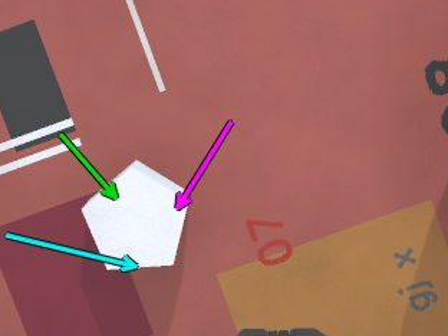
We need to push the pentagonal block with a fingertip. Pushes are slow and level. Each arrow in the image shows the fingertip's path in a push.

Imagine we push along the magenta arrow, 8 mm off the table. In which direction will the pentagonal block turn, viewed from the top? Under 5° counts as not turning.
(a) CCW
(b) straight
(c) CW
c

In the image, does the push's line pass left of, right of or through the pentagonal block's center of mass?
Right of it

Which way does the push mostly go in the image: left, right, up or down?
down

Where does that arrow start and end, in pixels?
From (230, 122) to (178, 207)
